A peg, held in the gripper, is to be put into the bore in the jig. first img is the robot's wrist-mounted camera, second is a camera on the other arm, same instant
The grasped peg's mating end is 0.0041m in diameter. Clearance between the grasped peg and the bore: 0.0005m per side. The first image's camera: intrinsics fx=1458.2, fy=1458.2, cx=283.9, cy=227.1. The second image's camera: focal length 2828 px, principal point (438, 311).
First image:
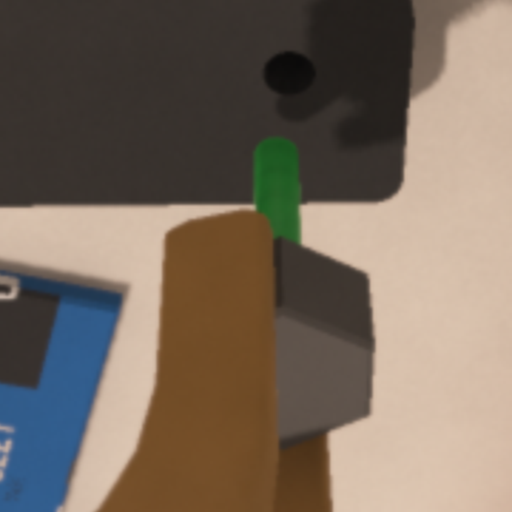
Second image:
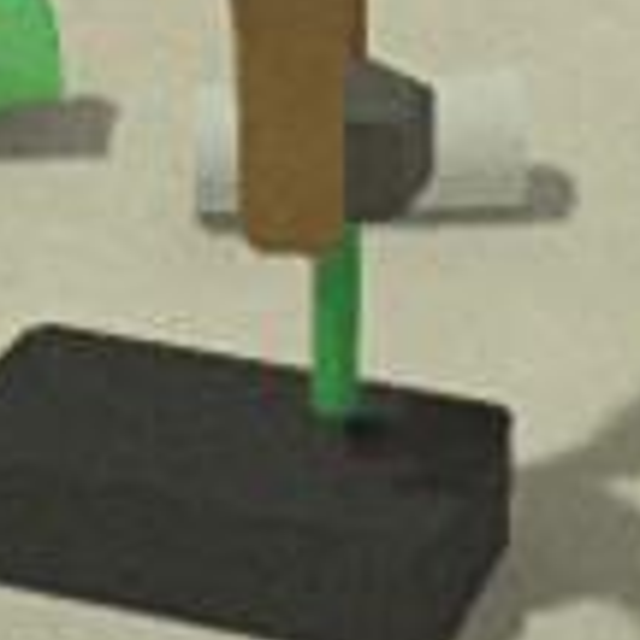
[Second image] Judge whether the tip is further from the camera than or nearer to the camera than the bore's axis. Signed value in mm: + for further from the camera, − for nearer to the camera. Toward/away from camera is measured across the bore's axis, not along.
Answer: -4.8
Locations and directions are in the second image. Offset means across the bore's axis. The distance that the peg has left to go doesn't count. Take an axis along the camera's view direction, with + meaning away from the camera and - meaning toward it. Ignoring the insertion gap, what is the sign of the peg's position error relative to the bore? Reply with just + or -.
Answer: -
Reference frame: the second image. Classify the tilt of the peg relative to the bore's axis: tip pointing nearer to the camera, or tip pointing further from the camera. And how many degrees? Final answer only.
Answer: 0.0 degrees
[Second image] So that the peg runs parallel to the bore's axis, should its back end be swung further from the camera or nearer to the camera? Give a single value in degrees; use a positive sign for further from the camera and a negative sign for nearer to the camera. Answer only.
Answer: 0.0
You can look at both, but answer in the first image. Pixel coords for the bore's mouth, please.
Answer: (289, 73)
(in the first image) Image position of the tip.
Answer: (276, 154)
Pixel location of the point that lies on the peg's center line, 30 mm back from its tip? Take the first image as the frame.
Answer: (282, 385)
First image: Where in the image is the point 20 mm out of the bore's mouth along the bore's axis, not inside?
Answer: (294, 207)
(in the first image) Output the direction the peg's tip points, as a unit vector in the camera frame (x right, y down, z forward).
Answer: [-0.02, -0.65, 0.76]
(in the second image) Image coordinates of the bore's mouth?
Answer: (370, 429)
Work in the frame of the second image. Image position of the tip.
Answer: (335, 403)
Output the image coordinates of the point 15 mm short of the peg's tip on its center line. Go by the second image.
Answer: (336, 252)
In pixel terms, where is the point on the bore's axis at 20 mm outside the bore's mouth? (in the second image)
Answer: (372, 233)
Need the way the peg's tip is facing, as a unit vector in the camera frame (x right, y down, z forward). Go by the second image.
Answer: [-0.02, 0.88, 0.47]
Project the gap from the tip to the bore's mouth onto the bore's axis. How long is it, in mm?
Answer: 5.5 mm
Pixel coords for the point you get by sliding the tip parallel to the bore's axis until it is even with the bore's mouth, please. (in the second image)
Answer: (335, 456)
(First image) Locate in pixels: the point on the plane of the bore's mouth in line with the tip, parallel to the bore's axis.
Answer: (275, 120)
